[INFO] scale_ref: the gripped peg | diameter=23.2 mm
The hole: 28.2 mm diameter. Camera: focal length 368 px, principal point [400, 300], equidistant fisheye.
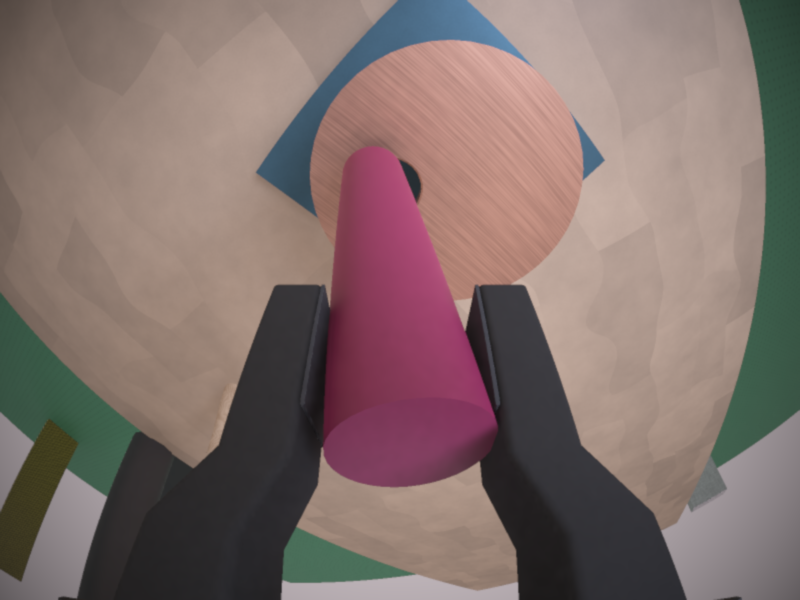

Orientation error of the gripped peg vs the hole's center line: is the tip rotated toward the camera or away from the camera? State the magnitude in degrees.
1.0° toward

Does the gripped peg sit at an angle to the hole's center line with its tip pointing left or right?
Left

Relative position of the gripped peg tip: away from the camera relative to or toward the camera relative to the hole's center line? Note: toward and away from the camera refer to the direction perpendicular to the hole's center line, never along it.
Toward

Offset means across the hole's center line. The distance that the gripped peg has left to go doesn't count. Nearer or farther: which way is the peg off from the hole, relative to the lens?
Nearer

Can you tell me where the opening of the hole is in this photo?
[389, 189]

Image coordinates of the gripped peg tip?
[372, 174]

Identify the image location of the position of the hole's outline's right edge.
[421, 191]

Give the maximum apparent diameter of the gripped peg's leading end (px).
60

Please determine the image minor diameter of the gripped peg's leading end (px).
56

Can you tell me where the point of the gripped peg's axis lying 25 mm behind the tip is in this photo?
[375, 197]

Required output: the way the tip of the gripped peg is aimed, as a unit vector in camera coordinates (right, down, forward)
[-0.11, -0.60, 0.80]

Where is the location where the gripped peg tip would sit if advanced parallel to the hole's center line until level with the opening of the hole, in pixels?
[374, 164]

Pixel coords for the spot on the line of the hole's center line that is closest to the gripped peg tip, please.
[389, 202]

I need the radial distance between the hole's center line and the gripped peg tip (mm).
13.2

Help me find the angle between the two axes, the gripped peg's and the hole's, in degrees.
5.1
